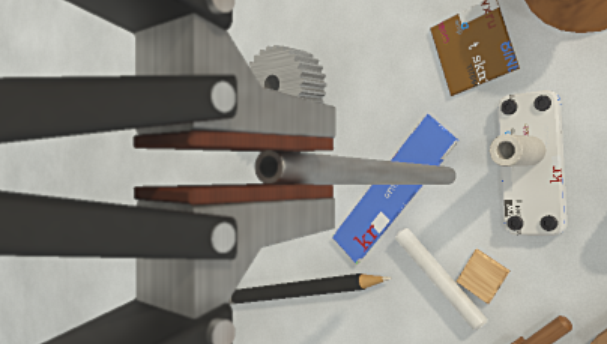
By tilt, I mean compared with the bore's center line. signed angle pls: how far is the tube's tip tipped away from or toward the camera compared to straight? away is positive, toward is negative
+8°
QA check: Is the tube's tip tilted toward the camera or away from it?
The tip is tilted 8° away from the camera.
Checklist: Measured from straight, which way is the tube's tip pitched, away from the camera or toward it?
The tip is pitched 8° away from the camera.
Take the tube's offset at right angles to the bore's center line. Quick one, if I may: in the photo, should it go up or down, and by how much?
Up, 9 mm
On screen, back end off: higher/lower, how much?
Higher, 2°
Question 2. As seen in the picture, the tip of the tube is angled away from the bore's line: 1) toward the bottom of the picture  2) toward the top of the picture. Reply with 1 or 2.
1
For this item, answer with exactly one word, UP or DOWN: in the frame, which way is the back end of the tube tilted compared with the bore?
UP
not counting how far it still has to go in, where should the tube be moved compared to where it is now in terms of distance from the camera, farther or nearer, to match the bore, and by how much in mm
nearer, 11 mm
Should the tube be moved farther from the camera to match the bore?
No
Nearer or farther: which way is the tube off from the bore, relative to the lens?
Farther
